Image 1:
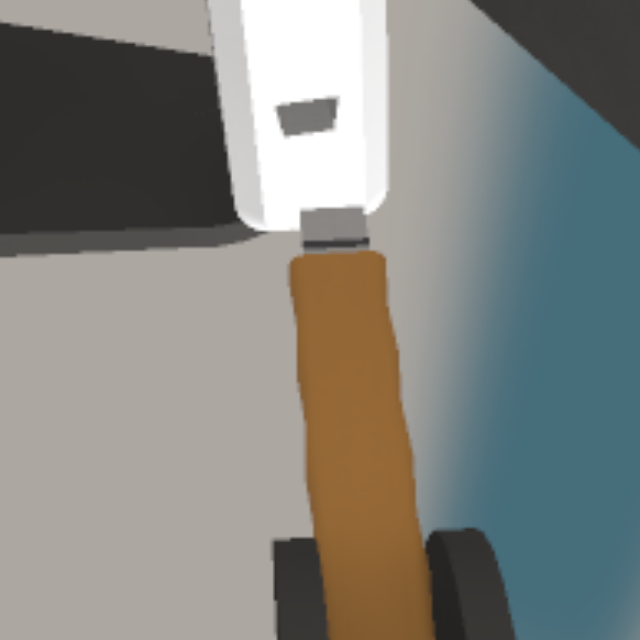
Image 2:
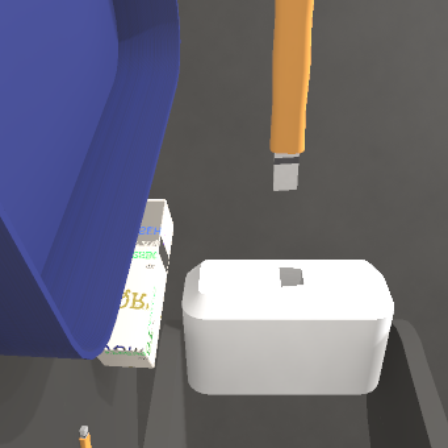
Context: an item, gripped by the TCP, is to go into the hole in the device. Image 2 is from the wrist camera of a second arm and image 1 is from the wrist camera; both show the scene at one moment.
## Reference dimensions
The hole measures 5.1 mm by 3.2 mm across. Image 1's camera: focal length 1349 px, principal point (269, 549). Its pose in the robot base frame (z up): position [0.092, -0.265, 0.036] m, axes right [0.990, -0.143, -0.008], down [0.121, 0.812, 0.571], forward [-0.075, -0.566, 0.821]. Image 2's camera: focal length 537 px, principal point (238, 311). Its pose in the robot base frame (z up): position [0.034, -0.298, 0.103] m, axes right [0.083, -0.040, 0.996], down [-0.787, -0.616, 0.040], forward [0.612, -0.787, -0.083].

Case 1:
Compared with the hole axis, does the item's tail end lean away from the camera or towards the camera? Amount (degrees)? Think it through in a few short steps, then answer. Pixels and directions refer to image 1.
If it were straight, the item would be seen about 44° from end-on
It's seen about 43° from end-on
Its tail end leans 44 - 43 = 1° towards the camera, so its leading end points away from the camera
Answer: Towards, 1°

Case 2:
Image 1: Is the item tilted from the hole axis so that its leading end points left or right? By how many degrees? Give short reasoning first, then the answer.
Leading end at (331, 221)
30 mm back along its center line: (370, 569)
If it were straight, that would be at (403, 568)
The difference has a component of 32.6 px left
At about 16.79 px/mm, that's 32.6 / 16.79 = 1.9 mm
Its tail end leans asin(1.9 / 30) = 4° that way, so its leading end points right
Answer: Right, 4°

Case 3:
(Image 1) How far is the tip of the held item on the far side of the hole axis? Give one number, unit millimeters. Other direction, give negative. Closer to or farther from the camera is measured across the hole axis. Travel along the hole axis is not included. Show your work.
Image 1: leading end at (331, 221), hole at (307, 117)
Image 2: leading end at (284, 182), hole at (291, 276)
Let g be the gap along the axis, d the offset away from image 1's camera, and s the offset to the right in image 1
s ≈ 0.1 mm
In image 1 it looks 7.4 mm out along the axis: 0.63 g + 0.77 d = 7.4
In image 2 it looks -1.6 mm across the axis (right is positive): 0.97 d - 0.23 s = -1.6
Solving: g = 13.7 mm, d = -1.6 mm
Answer: -1.6
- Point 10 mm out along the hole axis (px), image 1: (325, 204)
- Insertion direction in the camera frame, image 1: [-0.12, -0.83, 0.55]
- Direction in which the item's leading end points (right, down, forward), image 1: [-0.05, -0.83, 0.56]
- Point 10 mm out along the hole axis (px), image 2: (296, 209)
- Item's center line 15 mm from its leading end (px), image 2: (291, 48)
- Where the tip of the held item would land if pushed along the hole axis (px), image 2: (279, 276)
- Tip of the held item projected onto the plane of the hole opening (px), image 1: (306, 100)

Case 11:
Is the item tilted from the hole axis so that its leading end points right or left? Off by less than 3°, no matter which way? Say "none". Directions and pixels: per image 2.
none

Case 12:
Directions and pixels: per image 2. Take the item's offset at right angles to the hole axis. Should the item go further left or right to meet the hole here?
right

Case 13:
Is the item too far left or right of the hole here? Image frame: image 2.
left
